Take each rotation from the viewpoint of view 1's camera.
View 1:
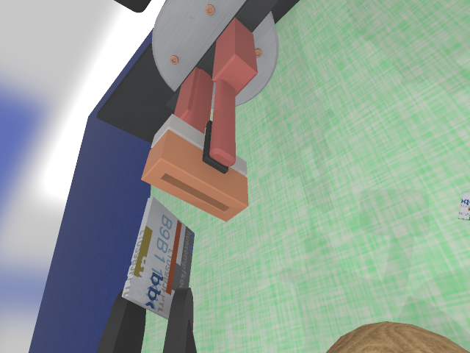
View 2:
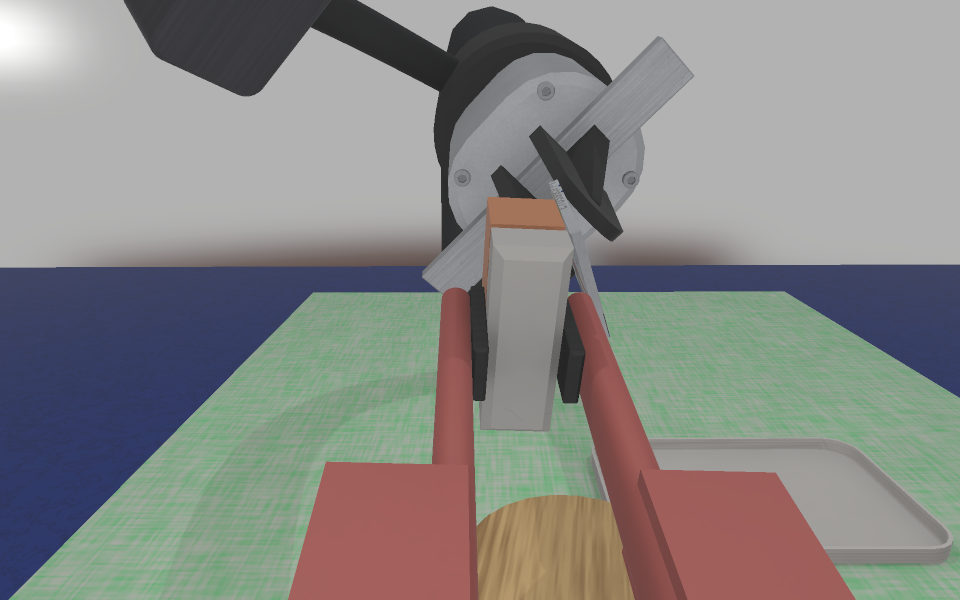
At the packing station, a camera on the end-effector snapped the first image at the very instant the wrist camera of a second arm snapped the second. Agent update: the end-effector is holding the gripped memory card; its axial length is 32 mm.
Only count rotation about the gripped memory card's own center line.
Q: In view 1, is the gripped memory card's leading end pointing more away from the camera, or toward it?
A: away
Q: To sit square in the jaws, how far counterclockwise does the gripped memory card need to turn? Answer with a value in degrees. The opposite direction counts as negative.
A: -28
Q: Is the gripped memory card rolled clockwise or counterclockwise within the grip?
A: counterclockwise
